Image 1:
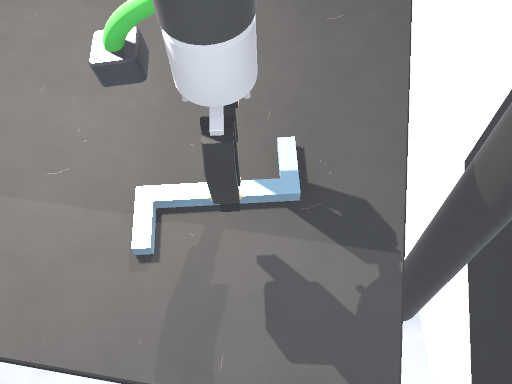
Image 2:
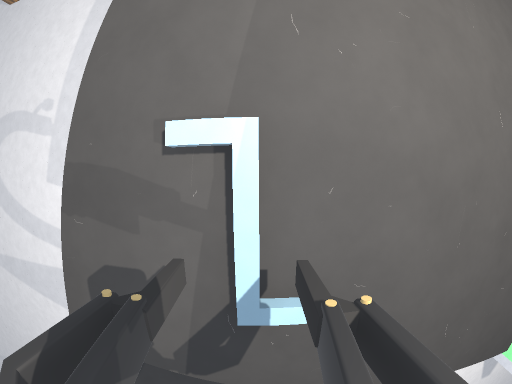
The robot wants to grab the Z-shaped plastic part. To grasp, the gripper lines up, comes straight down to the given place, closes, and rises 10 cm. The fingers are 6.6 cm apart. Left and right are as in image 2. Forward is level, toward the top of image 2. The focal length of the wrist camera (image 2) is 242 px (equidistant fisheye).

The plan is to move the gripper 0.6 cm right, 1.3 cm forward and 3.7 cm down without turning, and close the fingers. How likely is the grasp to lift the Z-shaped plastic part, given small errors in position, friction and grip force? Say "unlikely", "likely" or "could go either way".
could go either way

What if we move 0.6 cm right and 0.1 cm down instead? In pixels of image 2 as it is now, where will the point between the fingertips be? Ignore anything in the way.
(250, 273)

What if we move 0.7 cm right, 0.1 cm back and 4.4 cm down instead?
(252, 250)

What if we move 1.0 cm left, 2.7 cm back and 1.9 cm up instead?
(221, 329)

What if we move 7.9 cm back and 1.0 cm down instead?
(243, 356)

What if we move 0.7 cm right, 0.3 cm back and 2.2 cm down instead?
(252, 263)

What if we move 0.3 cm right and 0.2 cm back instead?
(244, 276)
